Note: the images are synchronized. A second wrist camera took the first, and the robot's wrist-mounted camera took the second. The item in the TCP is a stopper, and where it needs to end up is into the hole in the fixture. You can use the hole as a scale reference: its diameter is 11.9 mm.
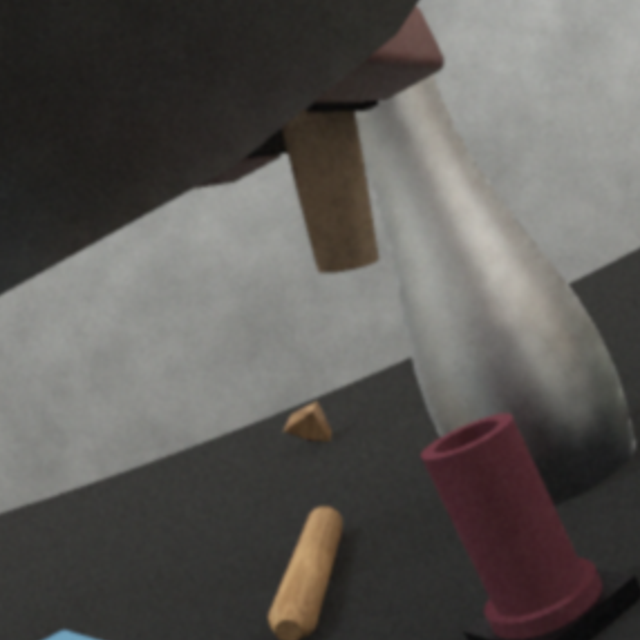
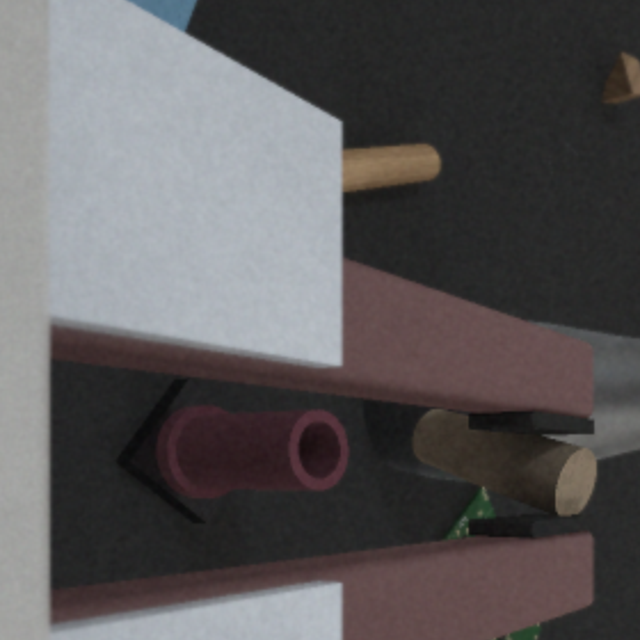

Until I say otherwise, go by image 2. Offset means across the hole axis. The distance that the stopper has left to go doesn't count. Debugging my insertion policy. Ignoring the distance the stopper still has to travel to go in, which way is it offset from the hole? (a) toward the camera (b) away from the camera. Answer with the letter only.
a

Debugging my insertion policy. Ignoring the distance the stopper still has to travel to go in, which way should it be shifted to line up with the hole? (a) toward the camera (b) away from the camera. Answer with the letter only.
b

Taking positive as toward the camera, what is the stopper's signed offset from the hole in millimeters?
+9 mm

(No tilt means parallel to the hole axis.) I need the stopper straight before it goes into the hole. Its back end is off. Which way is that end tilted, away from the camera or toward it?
Toward the camera.

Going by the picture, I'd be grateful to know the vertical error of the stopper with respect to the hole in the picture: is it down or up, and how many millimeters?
Up, 2 mm

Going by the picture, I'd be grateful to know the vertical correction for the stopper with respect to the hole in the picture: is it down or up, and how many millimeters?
Down, 2 mm

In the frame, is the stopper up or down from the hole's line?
It's up from the line in the frame.

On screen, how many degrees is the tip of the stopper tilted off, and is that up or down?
16°, up
